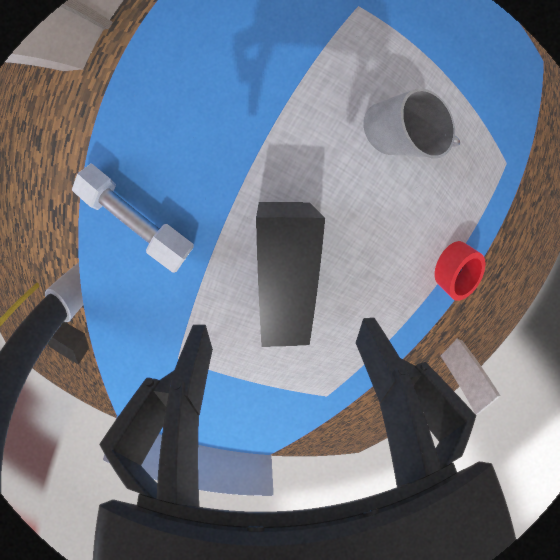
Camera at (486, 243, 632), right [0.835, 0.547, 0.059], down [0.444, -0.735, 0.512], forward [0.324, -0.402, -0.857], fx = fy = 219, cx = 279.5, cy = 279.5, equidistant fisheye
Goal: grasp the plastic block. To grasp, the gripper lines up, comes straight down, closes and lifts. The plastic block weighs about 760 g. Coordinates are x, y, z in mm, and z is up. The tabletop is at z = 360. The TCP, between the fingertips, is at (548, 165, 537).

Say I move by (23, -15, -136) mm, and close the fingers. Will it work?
Yes.
